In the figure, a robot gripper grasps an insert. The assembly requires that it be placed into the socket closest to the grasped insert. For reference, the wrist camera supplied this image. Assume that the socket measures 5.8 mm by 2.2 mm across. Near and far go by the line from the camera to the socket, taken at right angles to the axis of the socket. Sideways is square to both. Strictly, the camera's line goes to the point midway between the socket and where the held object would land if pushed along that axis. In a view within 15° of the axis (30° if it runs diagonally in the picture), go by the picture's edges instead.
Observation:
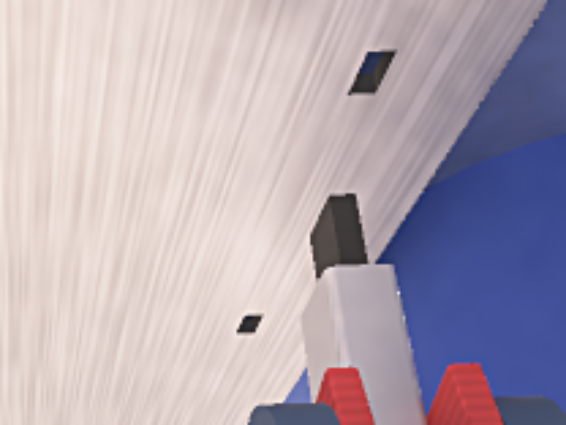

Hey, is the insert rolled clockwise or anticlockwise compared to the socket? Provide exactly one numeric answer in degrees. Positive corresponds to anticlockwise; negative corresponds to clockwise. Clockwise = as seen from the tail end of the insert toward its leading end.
-2
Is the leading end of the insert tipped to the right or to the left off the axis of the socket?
Left
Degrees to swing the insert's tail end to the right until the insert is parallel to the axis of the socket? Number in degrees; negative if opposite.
-3
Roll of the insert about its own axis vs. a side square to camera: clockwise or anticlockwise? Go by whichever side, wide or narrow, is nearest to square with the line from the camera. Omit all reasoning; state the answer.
Clockwise
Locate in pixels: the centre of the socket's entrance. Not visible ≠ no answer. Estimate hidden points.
(371, 73)
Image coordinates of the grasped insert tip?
(331, 214)
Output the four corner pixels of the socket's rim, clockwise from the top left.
(367, 51), (397, 50), (375, 93), (347, 94)
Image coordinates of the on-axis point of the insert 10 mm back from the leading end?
(352, 333)
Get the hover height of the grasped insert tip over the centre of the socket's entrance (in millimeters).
11.3 mm
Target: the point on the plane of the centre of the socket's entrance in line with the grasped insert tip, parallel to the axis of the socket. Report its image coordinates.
(317, 79)
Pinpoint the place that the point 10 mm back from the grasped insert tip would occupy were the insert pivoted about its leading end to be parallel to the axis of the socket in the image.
(345, 339)
